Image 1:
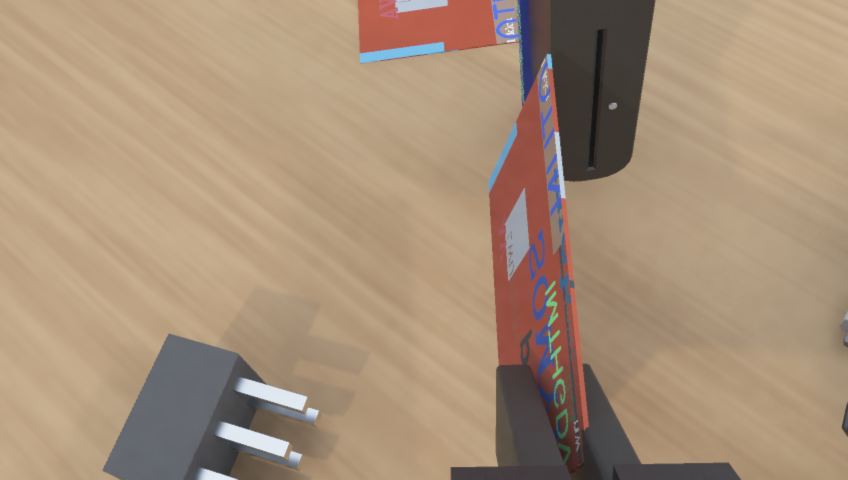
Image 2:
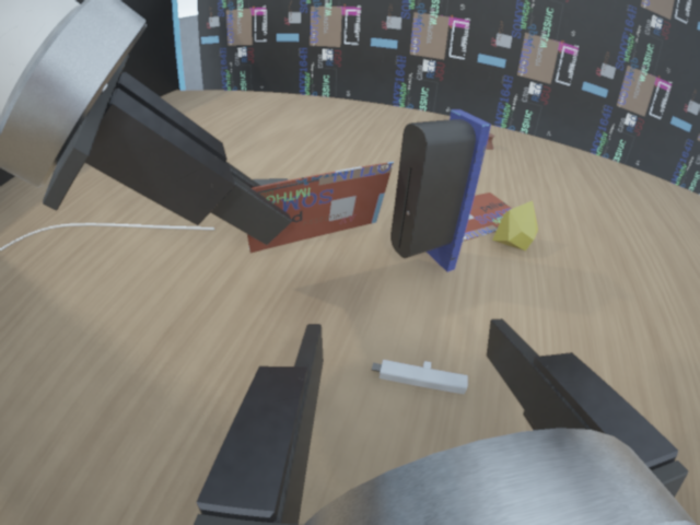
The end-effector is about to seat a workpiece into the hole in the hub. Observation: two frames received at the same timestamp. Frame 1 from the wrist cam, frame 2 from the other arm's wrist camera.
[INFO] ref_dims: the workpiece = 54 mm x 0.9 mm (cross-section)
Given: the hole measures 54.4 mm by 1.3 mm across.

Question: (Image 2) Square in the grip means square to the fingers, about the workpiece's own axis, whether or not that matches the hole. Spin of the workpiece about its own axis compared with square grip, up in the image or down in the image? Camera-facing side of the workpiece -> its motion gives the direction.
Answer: Down

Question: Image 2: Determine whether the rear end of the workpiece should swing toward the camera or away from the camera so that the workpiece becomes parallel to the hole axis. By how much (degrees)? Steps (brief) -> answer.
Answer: Tip at (384, 194)
50 mm back along its center line: (306, 210)
If it were straight, that would be at (309, 212)
The difference has a component of 2.4 px away from the camera
At about 0.56 px/mm, that's 2.4 / 0.56 = 4.3 mm
Its rear end leans asin(4.3 / 50) = 5° that way, so its tip points toward the camera
So: Toward, 5°

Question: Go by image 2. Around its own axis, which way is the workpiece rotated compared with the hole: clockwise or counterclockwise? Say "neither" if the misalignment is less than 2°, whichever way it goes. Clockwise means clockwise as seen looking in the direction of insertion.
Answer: Clockwise

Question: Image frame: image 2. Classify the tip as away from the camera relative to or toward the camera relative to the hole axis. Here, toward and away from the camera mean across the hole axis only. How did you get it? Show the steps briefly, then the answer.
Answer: Image 2: tip at (384, 194), hole at (404, 210)
Image 1: tip at (515, 124), hole at (595, 108)
Let g be the gap along the axis, d the offset away from image 2's camera, and s the offset downward in image 2
s ≈ -11.8 mm
In image 2 it looks 9.5 mm out along the axis: 0.84 g + 0.54 d + 0.02 s = 9.5
In image 1 it looks -19.2 mm across the axis (right is positive): -0.9 d + 0.43 s = -19.2
Solving: g = 1.5 mm, d = 15.7 mm
So: Away

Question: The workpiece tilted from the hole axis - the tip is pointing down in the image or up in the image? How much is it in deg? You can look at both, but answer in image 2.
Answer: Down, 1°

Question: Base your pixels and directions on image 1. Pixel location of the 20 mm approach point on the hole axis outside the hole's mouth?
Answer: (612, 177)

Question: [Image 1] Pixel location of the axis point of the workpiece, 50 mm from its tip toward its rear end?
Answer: (530, 318)

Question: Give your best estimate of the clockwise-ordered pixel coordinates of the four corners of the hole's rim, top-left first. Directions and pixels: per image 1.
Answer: (598, 34), (604, 34), (593, 166), (588, 167)

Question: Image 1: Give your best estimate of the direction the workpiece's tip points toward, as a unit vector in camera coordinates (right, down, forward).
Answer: [-0.02, -0.90, 0.45]

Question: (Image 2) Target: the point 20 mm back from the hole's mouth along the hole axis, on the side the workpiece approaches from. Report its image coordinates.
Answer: (375, 217)

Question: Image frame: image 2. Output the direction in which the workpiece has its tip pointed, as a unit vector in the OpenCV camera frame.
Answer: [0.91, -0.25, 0.32]

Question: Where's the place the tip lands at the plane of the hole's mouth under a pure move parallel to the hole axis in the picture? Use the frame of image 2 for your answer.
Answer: (386, 194)

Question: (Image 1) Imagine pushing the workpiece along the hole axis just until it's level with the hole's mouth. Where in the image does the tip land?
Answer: (514, 119)

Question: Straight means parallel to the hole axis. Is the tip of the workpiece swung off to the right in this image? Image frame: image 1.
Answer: Yes.
